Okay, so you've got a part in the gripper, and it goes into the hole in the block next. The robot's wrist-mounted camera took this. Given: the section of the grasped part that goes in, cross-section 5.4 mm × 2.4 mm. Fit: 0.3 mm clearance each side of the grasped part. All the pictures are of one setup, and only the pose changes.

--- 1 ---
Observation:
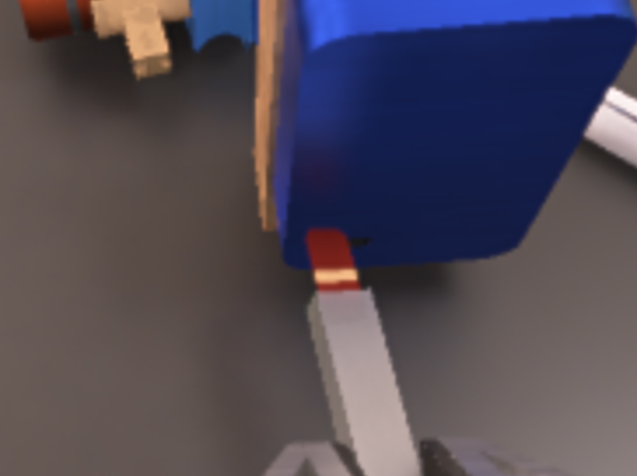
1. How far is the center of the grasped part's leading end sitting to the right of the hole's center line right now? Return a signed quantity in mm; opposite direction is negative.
-3.6
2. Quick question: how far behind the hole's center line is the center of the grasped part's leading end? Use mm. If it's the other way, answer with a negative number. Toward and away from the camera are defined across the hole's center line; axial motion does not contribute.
-11.7
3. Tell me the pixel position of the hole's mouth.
(350,243)

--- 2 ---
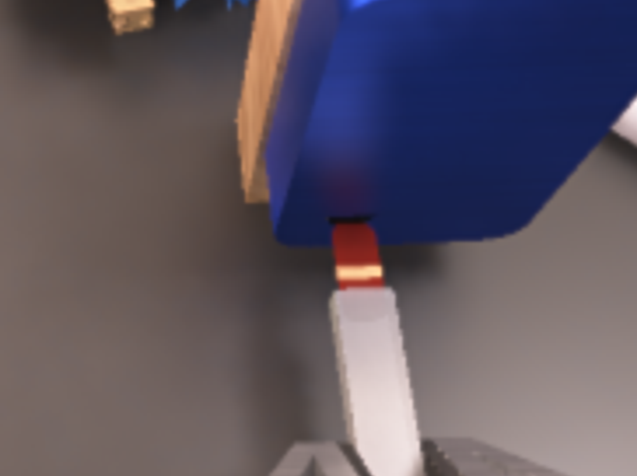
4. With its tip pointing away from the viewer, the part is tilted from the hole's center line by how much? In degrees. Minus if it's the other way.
0
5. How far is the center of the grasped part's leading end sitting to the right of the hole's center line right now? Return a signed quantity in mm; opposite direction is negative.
0.0
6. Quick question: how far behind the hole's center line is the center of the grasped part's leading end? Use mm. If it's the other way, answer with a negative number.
0.0
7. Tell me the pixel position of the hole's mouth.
(349,220)

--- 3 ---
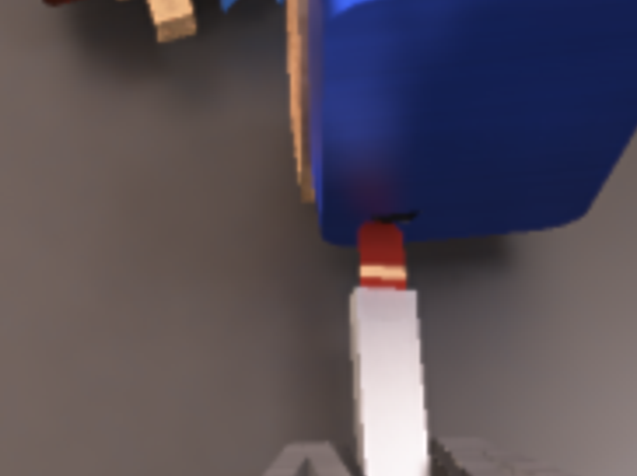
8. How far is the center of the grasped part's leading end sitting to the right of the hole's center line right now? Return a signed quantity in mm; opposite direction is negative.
-2.2
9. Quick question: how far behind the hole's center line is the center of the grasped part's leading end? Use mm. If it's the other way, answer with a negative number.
+0.8
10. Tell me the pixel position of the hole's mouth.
(394,218)

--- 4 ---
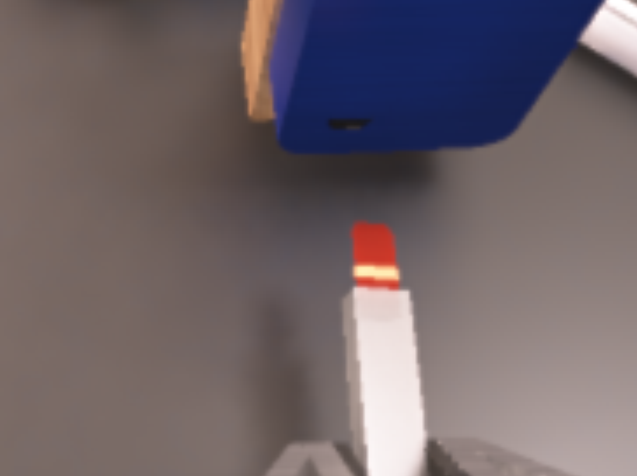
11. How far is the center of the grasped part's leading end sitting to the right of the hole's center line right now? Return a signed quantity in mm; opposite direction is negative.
+0.5
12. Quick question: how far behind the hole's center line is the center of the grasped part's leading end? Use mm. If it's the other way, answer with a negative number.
-2.0
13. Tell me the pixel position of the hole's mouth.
(348,124)

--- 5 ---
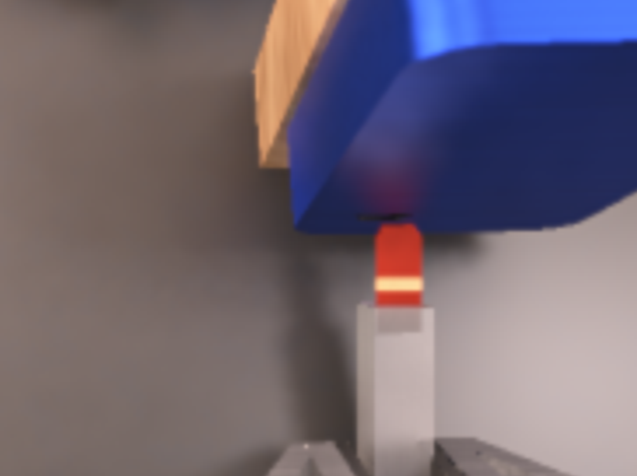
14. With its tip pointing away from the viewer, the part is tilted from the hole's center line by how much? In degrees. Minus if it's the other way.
-17
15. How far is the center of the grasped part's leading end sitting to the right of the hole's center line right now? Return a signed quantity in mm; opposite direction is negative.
+1.4
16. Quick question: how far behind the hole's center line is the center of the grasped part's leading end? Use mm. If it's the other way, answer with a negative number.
+2.1
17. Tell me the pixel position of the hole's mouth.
(381,217)

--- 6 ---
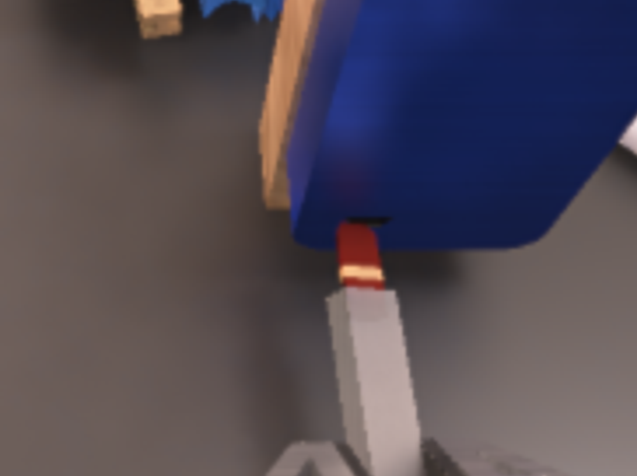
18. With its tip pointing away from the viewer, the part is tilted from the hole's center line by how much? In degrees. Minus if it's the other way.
-4
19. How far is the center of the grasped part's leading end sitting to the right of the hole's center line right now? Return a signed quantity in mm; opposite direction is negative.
-2.3
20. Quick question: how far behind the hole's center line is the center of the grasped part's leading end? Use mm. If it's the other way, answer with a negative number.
-2.2
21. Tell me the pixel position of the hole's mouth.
(367,221)

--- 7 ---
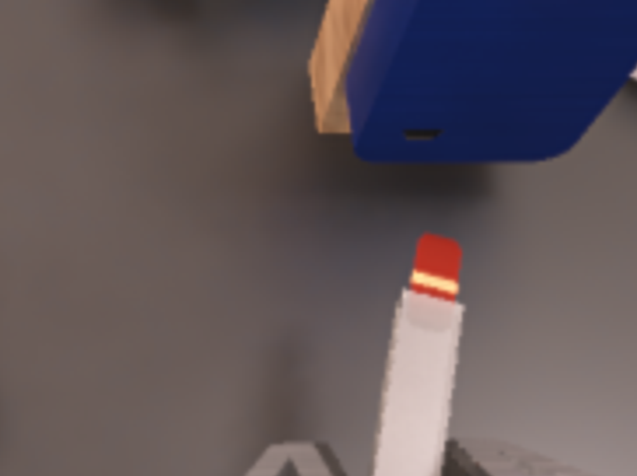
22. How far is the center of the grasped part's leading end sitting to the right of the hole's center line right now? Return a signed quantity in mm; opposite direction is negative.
-0.4
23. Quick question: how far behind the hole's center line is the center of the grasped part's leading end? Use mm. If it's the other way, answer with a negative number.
-11.7
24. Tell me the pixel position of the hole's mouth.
(422,134)

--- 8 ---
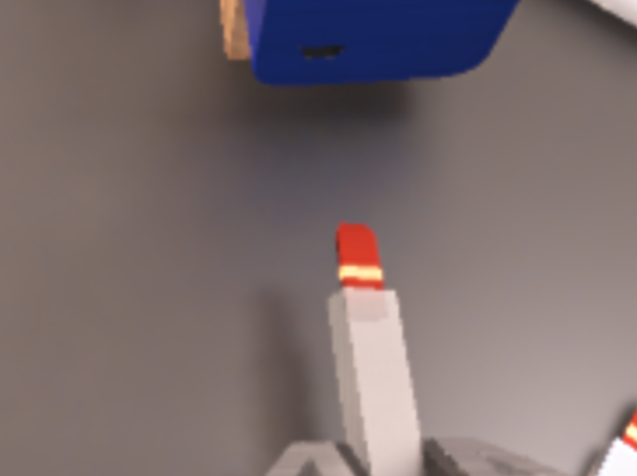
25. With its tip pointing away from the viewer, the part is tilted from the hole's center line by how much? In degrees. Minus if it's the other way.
0
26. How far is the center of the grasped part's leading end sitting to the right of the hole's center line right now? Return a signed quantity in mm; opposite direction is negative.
-0.3
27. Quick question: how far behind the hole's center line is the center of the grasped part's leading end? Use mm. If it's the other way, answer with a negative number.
+1.3
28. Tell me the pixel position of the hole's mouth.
(322,52)
